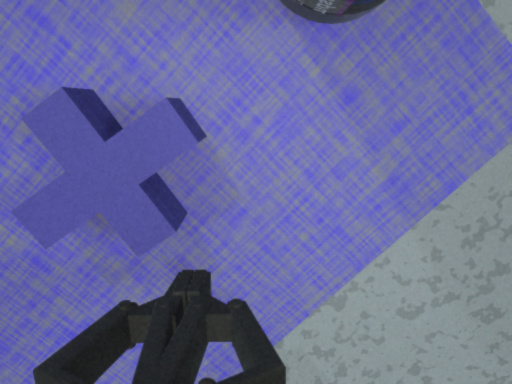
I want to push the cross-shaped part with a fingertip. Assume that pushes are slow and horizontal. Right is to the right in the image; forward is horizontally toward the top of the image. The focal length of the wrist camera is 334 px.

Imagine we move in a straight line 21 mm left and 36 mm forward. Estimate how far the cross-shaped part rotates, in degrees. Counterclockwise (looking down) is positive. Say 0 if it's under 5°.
0
